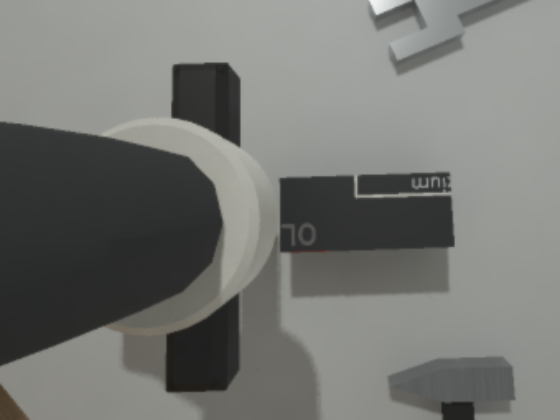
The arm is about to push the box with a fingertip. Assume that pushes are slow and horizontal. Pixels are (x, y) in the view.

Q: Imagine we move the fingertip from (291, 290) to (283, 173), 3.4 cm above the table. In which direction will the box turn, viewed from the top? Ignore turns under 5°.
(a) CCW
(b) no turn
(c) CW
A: c
